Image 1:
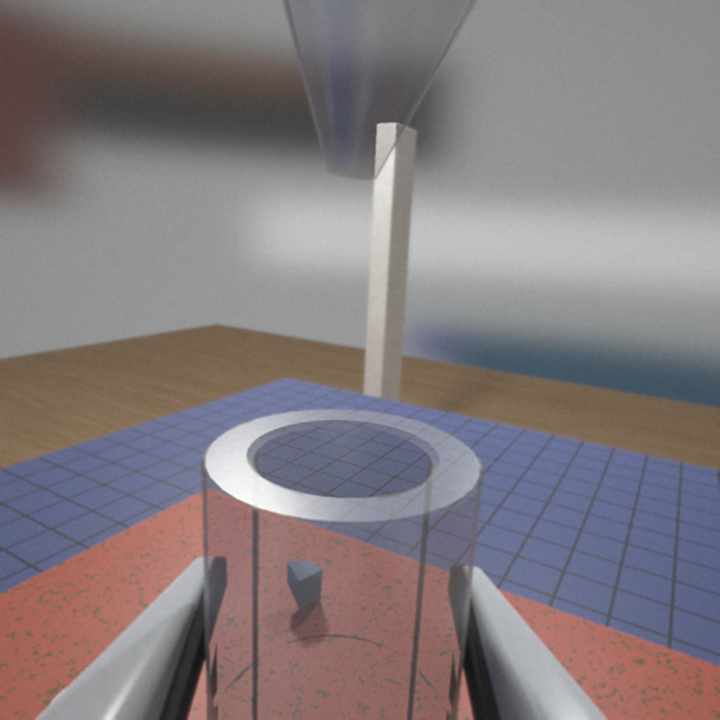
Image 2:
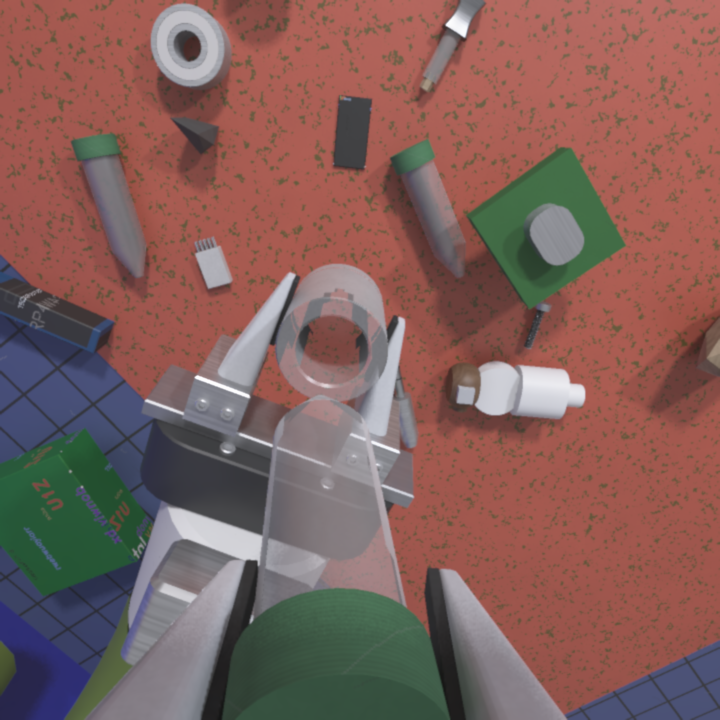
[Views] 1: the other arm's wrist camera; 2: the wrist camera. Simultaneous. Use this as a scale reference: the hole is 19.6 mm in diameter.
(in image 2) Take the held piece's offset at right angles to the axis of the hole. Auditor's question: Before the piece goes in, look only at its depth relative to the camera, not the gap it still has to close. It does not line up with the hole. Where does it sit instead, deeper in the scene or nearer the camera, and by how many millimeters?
Deeper in the scene, 1.5 mm
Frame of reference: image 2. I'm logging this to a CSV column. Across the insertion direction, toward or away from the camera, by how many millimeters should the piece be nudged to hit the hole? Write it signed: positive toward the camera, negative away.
1.5
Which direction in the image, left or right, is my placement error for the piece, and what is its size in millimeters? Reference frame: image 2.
Left, 0.7 mm
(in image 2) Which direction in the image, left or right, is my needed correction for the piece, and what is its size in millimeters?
Right, 0.7 mm
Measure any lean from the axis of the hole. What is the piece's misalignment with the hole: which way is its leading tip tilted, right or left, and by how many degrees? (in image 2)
Left, 5 degrees
